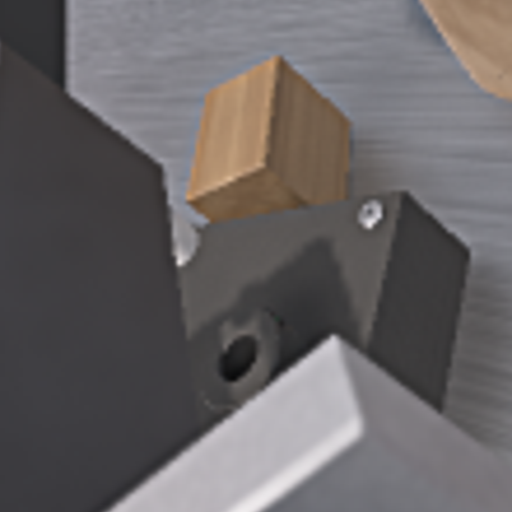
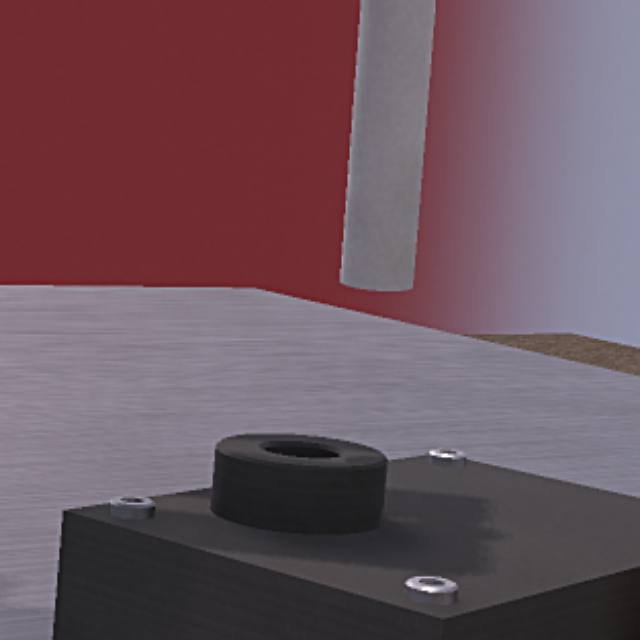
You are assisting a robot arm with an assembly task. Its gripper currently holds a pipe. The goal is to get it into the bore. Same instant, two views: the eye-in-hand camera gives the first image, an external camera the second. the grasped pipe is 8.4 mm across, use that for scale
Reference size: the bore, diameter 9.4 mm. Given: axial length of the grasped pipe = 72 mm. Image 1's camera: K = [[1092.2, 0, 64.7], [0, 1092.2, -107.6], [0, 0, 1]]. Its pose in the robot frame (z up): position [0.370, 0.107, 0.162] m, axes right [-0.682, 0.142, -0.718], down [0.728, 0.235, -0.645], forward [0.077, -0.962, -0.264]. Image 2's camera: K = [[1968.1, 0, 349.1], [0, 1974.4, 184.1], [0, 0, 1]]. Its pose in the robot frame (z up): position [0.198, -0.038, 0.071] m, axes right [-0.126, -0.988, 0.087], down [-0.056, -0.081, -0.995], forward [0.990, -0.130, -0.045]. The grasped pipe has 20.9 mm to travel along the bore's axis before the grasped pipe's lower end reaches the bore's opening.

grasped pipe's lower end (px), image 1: (181, 247)
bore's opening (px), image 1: (237, 356)
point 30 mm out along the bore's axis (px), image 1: (125, 267)
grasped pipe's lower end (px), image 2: (376, 283)
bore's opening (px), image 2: (302, 449)
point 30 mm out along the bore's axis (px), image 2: (324, 196)
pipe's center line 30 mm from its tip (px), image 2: (397, 21)
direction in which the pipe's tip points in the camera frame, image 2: [-0.07, 0.99, 0.13]
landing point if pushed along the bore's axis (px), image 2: (360, 465)
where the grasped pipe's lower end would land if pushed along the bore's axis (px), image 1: (256, 308)

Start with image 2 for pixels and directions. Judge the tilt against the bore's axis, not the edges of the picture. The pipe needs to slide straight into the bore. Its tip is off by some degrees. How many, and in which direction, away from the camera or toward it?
5 degrees, away from the camera.

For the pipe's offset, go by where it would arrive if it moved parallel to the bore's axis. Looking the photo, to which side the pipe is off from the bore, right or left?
Right

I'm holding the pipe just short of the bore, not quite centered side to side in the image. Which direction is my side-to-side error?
Rightward.

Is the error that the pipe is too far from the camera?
No

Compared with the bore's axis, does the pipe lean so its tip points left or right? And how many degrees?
right, 1 degree

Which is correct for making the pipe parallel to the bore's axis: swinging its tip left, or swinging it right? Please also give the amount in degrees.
left, 1 degree

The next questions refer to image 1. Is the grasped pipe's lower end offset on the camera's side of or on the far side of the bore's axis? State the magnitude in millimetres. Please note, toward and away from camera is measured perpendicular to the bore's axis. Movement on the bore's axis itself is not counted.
far side, 3.5 mm

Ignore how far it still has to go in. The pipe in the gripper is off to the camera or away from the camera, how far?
Away from the camera, 3.5 mm.
